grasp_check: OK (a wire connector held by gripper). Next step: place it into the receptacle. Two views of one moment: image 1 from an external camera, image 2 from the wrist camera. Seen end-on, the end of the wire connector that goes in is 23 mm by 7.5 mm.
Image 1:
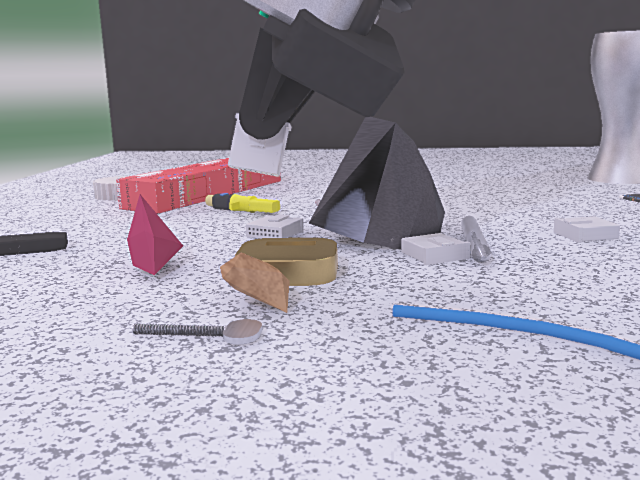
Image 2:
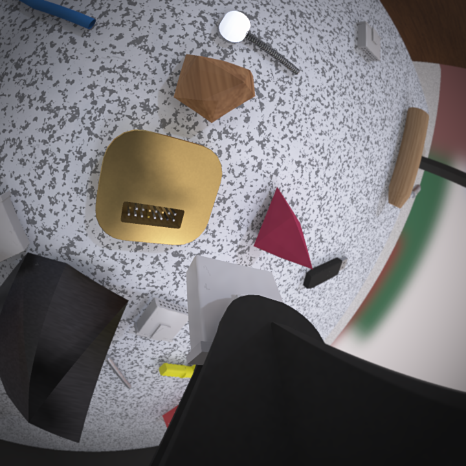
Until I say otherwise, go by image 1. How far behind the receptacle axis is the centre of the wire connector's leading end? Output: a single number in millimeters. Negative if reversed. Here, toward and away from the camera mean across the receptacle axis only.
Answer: +2.9
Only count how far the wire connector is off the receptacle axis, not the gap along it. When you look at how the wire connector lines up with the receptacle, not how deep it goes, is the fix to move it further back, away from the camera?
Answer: No
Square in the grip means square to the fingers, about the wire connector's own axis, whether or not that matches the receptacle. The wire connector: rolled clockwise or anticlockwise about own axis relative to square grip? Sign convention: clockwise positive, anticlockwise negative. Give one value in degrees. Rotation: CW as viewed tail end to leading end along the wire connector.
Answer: +1
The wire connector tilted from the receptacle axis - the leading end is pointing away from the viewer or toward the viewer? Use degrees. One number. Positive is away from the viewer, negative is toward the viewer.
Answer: -15
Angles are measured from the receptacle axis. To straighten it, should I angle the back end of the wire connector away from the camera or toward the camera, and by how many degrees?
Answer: Toward the camera, 15 degrees
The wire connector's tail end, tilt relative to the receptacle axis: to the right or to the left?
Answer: Right
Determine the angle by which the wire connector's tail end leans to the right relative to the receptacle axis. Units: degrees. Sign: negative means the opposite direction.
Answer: +14
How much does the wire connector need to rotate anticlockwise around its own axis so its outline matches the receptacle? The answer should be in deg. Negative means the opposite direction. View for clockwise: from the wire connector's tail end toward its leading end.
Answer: +4
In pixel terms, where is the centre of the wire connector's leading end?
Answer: (253, 171)
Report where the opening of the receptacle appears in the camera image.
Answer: (290, 243)
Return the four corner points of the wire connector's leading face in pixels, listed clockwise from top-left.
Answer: (227, 165), (276, 174), (279, 177), (231, 167)
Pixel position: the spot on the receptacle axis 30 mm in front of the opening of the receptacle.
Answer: (288, 178)
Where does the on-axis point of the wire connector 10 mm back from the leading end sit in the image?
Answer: (258, 149)
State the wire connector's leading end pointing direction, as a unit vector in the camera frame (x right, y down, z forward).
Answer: [-0.20, 0.98, -0.02]
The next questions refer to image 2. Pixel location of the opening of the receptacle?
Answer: (153, 215)
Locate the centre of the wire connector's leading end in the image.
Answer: (231, 272)
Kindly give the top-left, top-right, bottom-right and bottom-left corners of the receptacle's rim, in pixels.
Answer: (123, 201), (185, 210), (180, 229), (120, 221)
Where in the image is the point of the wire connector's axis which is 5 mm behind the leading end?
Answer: (234, 287)
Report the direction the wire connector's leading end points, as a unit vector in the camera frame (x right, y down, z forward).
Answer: [-0.18, -0.63, 0.75]
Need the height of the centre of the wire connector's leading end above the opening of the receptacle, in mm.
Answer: 33.6 mm
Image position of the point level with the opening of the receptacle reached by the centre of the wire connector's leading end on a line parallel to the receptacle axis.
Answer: (192, 222)
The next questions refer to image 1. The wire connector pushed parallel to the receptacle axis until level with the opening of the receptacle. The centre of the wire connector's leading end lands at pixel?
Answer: (257, 243)
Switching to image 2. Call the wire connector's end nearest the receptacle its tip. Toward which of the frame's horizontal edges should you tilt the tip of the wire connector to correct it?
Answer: Toward the bottom edge
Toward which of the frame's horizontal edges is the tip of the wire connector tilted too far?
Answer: Toward the top edge
